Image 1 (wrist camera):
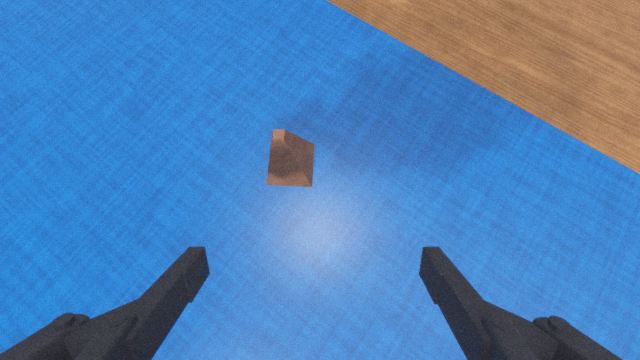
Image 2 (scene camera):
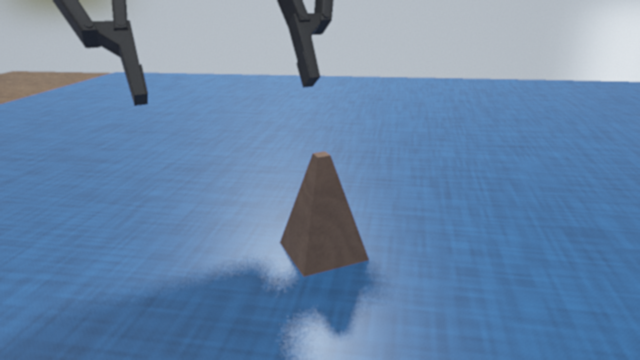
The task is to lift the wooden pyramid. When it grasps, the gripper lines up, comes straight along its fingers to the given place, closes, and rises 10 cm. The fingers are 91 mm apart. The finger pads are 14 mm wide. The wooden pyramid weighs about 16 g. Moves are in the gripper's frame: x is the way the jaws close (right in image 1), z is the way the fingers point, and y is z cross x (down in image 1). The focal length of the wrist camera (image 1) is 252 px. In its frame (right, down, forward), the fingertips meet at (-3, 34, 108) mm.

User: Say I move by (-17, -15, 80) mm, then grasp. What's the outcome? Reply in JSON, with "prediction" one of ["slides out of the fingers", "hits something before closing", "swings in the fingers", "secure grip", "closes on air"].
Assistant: {"prediction": "secure grip"}

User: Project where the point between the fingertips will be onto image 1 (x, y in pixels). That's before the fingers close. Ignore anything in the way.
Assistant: (293, 170)

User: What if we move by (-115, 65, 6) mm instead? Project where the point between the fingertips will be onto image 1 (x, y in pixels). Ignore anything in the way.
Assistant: (106, 351)

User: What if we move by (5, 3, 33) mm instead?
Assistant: (324, 227)
